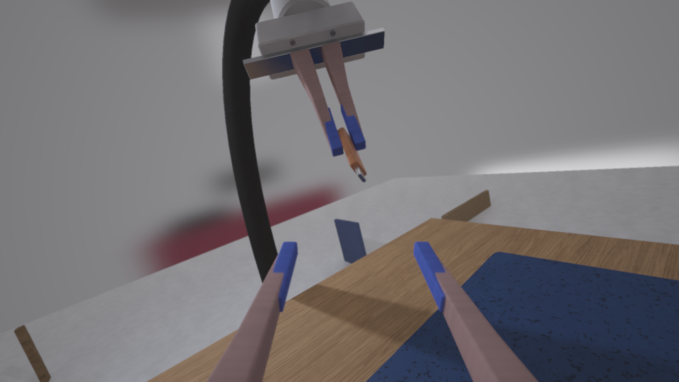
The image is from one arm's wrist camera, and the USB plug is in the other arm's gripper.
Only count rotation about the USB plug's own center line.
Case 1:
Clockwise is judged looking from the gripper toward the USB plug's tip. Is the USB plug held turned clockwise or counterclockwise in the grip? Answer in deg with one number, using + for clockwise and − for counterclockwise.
23
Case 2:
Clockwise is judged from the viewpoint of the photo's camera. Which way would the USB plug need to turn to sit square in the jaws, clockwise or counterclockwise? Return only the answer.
clockwise
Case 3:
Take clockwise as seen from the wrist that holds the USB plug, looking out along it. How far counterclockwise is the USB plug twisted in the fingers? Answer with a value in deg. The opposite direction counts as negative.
-23
